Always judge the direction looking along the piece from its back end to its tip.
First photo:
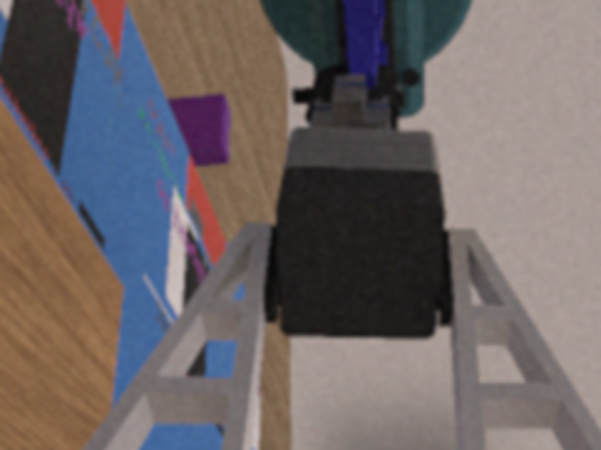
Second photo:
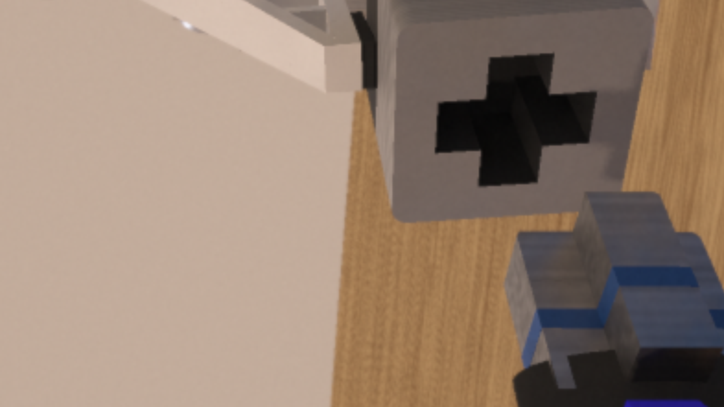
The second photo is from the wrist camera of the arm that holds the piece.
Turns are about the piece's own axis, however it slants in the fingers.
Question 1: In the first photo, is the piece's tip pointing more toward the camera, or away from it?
toward
